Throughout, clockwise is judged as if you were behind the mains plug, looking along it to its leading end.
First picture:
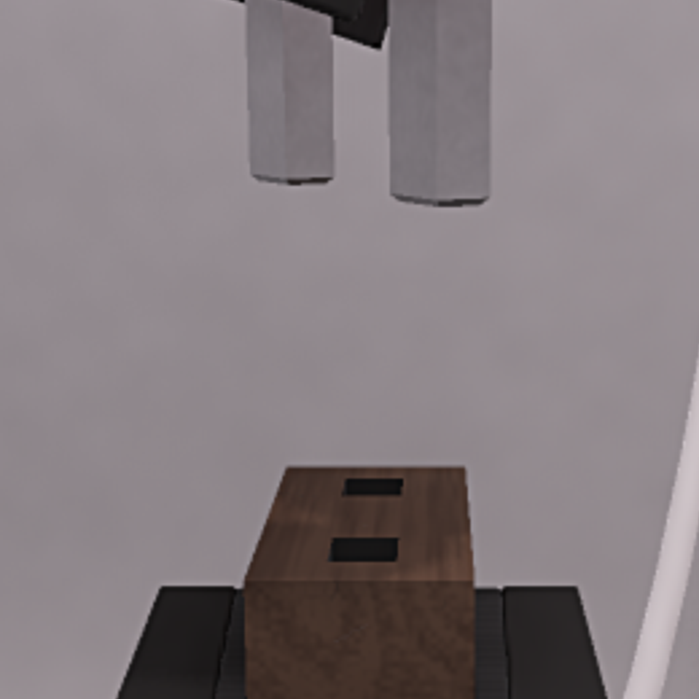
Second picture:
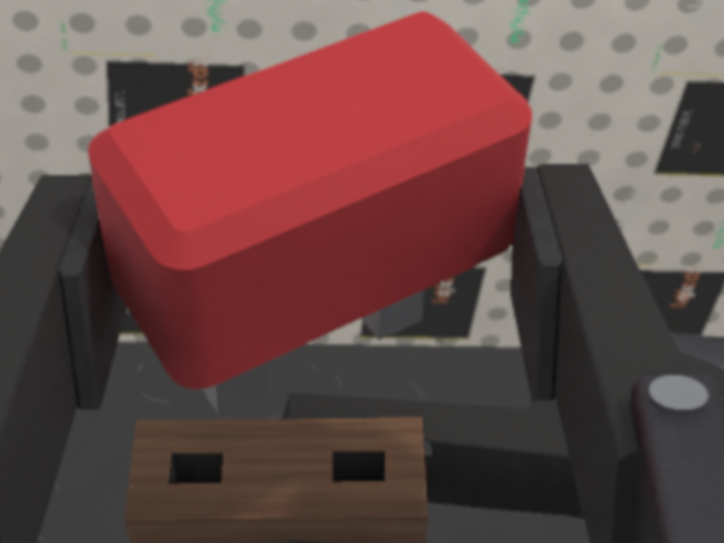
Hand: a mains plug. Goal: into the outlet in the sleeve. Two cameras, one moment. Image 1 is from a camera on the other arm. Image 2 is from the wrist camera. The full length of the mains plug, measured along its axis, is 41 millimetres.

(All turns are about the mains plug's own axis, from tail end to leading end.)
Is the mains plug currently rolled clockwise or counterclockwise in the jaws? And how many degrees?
Counterclockwise, 30 degrees

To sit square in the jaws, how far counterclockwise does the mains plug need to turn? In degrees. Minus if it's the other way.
-30
